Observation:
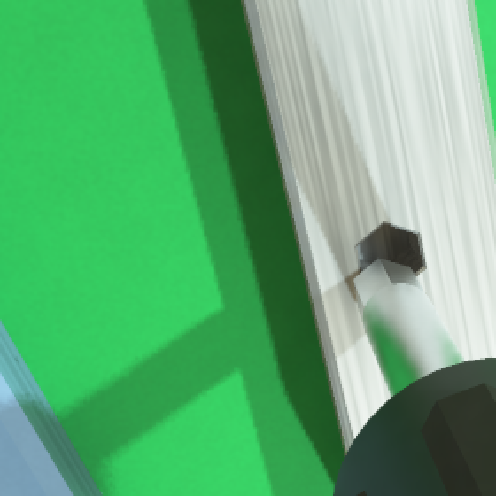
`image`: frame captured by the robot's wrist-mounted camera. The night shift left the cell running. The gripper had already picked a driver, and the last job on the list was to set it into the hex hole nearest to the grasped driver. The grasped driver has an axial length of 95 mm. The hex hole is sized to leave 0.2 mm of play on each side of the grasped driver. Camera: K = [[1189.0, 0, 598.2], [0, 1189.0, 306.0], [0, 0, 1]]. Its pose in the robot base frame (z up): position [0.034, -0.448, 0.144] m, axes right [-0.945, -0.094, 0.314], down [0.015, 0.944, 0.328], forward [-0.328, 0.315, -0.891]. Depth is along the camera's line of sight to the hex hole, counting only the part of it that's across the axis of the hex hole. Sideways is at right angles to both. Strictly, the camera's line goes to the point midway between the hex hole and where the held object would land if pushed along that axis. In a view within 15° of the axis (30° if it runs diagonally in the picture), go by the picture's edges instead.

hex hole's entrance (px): (390, 257)
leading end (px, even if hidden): (384, 287)
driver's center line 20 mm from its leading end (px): (415, 351)
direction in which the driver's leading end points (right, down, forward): [-0.31, -0.33, 0.89]
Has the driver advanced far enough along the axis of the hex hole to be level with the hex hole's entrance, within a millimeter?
yes
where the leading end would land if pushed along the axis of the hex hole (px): (383, 287)
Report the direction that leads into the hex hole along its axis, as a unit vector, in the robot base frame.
[0.00, 0.00, -1.00]
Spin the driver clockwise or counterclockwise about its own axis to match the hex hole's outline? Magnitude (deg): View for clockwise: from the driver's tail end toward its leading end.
1° counterclockwise
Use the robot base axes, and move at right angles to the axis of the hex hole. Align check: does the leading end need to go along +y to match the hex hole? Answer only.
no
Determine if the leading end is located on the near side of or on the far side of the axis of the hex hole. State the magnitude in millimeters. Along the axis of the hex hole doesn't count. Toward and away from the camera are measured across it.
3 mm to the far side
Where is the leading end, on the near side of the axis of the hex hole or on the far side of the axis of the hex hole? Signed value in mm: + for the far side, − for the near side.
3
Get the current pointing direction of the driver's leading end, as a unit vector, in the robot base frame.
[0.00, 0.00, -1.00]
